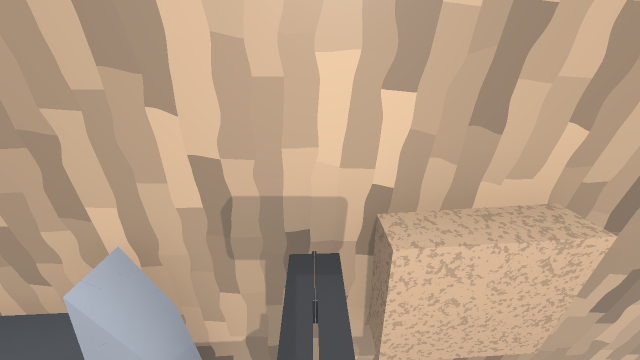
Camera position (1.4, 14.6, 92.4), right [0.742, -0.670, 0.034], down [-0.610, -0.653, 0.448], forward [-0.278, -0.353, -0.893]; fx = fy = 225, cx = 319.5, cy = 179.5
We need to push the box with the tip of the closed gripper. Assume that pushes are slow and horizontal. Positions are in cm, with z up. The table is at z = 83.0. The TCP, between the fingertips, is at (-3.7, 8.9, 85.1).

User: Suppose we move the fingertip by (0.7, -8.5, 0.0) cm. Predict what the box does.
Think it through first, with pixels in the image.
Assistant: The push goes from (314, 261) to (424, 334).
In the image, it goes mostly right.
The center of mass is at (462, 288). Projected to the push's height, it's at (471, 302).
The push's line passes below the center of mass.
Pushing right, below the center of mass, turns it counterclockwise.
Answer: It slides, and turns counterclockwise by about 25° (seen from above).
